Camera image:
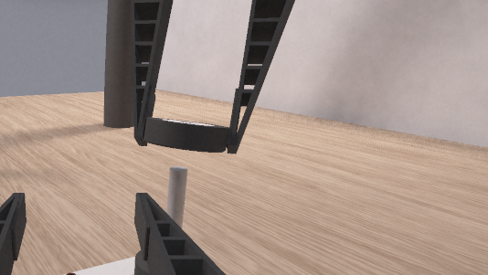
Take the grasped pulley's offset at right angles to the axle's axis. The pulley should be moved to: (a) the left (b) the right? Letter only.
a
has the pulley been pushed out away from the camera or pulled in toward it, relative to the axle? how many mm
pulled in toward the camera, 4.7 mm
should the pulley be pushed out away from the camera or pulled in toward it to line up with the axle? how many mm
pushed out away from the camera, 4.7 mm
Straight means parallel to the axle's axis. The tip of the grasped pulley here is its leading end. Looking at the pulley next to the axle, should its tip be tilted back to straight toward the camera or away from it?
Its tip should be tilted back away from the camera.
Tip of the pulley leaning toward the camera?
Yes
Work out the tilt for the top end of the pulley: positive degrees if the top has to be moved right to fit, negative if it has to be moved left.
-5°
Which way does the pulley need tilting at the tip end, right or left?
Right
